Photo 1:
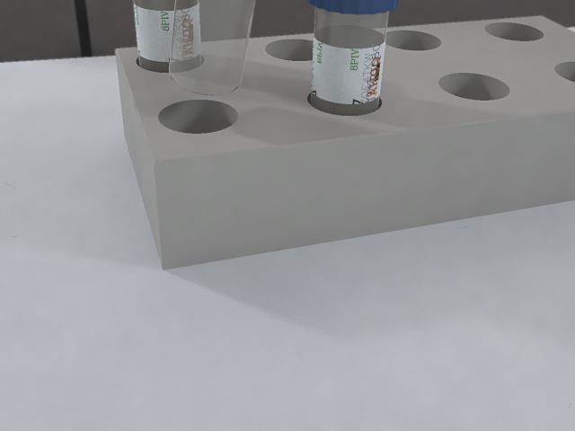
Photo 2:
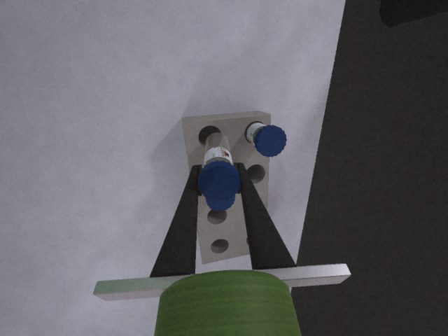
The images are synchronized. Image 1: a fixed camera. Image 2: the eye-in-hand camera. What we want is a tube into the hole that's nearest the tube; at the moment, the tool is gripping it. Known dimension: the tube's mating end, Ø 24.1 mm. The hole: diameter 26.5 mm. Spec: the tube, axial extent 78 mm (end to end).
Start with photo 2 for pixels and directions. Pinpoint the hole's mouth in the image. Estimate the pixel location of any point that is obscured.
(210, 137)
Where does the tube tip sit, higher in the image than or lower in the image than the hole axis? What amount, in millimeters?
4 mm lower
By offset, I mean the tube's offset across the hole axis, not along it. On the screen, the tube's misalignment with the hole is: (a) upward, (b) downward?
(b) downward
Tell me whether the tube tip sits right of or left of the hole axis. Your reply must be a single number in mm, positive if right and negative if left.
5
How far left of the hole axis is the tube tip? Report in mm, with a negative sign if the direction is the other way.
-5
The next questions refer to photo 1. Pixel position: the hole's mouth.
(198, 115)
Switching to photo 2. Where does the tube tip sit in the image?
(216, 143)
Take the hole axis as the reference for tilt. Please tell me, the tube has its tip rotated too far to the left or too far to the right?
Too far to the right.
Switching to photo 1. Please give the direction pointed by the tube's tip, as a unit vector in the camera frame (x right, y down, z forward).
[-0.19, 0.76, 0.63]
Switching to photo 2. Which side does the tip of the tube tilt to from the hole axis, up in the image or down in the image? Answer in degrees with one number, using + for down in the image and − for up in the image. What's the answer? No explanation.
-7
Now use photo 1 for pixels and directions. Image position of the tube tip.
(205, 77)
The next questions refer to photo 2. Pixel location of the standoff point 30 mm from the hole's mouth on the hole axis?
(214, 144)
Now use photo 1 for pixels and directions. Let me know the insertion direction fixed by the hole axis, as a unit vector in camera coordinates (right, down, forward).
[-0.03, 0.84, 0.54]
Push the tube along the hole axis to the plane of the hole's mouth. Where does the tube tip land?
(206, 108)
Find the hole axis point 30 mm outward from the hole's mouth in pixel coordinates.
(194, 27)
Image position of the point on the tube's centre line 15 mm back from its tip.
(210, 36)
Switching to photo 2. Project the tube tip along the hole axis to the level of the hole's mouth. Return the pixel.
(215, 140)
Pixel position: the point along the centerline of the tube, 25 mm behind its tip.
(217, 153)
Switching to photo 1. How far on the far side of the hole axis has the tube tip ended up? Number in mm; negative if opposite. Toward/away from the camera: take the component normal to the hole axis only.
6
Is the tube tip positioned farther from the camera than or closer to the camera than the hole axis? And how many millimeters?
6 mm farther
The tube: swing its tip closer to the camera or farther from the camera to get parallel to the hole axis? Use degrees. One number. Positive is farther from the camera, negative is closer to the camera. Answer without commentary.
-8
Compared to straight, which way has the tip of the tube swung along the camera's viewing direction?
Away from the camera
